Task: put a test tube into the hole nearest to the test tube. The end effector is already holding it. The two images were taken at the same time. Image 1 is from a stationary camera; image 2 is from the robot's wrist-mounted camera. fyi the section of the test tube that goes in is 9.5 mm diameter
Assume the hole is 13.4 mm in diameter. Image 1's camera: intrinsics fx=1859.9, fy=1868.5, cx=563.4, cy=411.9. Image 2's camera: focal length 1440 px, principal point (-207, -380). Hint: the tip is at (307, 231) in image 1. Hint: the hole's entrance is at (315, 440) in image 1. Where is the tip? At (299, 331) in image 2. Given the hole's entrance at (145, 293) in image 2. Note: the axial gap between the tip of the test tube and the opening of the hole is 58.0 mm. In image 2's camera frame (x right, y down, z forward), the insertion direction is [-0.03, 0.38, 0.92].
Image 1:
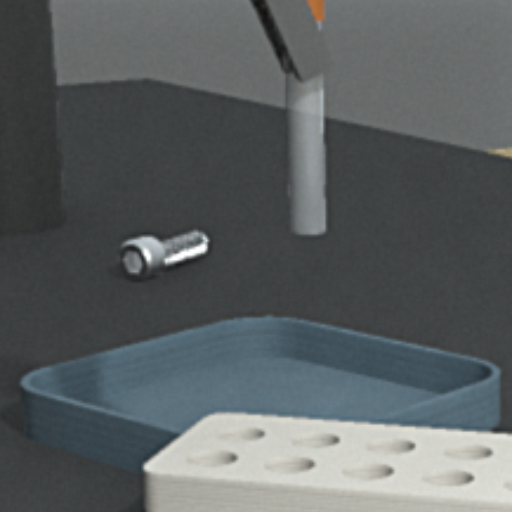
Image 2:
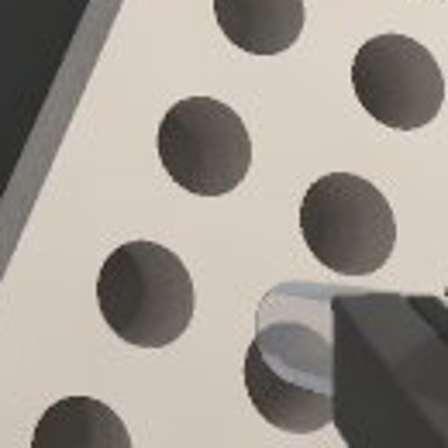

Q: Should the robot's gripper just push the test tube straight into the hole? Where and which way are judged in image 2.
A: Yes. It's lined up and straight, so push it straight in.
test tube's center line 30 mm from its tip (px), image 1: (304, 117)
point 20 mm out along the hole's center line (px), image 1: (313, 369)
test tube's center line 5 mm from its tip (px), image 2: (318, 335)
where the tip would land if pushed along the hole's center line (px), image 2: (149, 301)
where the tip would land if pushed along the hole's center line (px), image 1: (312, 440)

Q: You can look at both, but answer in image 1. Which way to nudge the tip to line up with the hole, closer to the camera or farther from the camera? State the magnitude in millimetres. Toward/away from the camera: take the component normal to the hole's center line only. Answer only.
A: farther, 0.6 mm

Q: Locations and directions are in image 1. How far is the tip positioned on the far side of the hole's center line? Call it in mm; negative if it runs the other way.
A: -0.6
